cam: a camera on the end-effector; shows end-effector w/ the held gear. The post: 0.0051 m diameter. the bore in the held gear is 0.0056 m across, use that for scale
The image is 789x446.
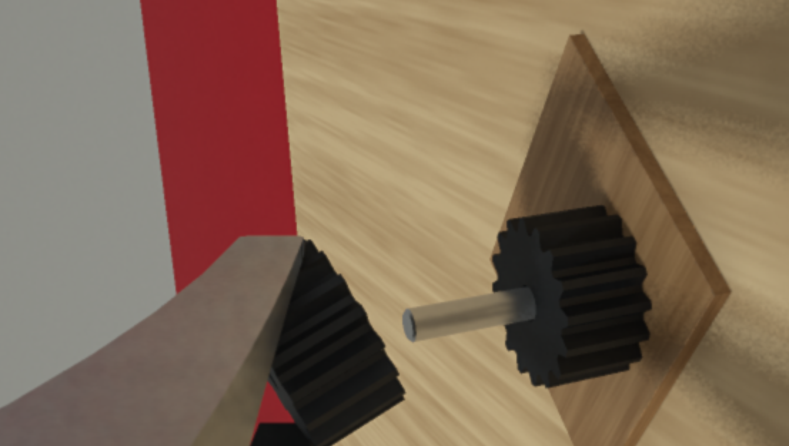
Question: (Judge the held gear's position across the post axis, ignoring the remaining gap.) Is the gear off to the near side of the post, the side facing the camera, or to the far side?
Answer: near

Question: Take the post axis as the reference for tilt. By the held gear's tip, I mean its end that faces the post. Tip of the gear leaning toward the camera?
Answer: Yes

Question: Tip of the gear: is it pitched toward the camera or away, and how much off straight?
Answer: Toward, 8°

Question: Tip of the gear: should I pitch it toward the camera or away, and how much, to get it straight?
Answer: Away, 8°

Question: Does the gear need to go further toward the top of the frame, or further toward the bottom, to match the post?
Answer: Further toward the bottom

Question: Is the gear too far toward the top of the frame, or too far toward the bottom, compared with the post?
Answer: Too far toward the top

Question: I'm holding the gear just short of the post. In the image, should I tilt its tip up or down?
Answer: Down

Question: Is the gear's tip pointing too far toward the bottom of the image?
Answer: No

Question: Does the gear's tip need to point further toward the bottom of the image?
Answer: Yes
